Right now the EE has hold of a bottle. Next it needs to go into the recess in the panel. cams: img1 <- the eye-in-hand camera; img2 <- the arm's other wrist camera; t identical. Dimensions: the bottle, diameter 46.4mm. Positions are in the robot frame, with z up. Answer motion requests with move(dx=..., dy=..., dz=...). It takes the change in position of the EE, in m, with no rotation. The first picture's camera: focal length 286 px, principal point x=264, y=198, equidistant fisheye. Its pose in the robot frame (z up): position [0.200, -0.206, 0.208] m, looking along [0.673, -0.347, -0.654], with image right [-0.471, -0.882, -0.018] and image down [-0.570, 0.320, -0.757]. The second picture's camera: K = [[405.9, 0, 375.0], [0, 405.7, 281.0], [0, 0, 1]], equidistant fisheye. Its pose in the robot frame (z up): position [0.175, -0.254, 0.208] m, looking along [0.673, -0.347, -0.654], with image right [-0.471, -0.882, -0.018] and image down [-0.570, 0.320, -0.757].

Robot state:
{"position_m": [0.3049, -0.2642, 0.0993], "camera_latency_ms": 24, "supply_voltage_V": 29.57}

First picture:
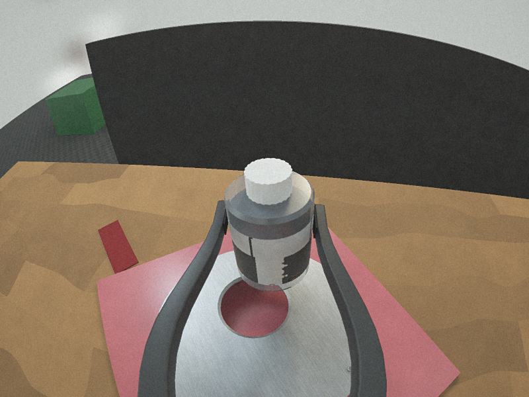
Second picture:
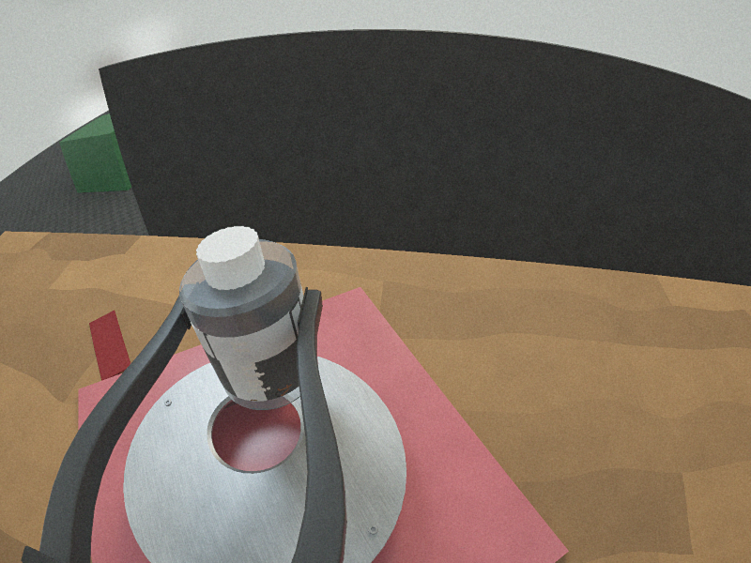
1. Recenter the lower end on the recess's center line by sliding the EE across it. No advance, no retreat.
move(dx=-0.0058, dy=0.0182, dz=0.0000)
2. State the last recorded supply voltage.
29.57 V
